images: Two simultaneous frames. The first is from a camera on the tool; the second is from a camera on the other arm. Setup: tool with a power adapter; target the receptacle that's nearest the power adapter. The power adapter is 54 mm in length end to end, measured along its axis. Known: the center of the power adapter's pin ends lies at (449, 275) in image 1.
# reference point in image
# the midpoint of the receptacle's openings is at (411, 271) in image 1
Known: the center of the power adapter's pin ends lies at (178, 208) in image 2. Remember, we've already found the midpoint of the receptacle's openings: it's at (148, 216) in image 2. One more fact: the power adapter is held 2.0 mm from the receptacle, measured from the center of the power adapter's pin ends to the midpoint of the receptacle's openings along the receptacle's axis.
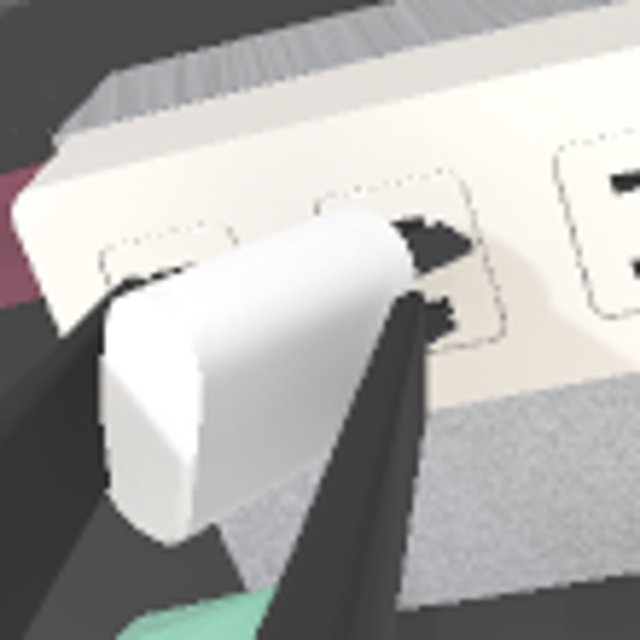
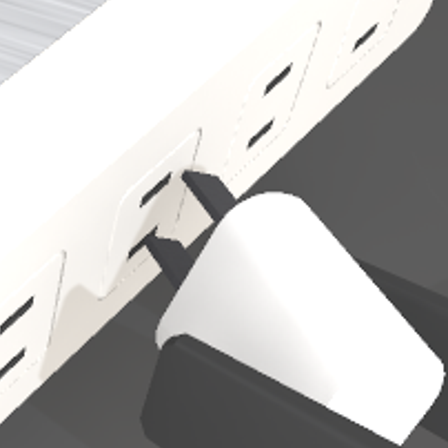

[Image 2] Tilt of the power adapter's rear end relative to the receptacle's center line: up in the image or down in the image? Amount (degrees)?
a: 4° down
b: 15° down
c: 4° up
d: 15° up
b
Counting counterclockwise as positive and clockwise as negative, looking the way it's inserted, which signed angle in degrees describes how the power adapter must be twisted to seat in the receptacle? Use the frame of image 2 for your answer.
28°
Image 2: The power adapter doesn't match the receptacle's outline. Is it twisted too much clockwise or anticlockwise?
clockwise
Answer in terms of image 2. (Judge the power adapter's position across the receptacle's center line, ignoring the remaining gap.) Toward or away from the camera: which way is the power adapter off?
Away from the camera
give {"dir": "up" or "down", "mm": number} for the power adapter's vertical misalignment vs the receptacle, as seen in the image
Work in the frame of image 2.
{"dir": "up", "mm": 3.7}
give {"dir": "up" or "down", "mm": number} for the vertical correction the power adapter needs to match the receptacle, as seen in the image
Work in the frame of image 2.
{"dir": "down", "mm": 3.7}
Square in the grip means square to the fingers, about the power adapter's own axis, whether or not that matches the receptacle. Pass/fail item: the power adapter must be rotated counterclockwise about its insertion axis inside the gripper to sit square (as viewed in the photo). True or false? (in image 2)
True
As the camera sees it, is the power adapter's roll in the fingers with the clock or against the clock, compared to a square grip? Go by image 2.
with the clock
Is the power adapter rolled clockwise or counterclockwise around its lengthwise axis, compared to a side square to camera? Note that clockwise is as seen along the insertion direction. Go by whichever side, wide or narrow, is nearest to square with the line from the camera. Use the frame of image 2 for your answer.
counterclockwise
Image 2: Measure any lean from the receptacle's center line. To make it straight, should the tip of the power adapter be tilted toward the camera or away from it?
The tip should be tilted 30° toward the camera.
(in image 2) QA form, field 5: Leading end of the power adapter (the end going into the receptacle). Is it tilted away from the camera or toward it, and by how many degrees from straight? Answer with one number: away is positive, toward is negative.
30°
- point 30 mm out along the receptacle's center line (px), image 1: (377, 389)
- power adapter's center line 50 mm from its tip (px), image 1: (167, 414)
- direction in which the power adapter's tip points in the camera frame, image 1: [0.56, -0.29, 0.78]
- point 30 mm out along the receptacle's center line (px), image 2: (313, 324)
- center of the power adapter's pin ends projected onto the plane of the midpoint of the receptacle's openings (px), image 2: (168, 201)
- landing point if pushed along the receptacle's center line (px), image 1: (451, 268)
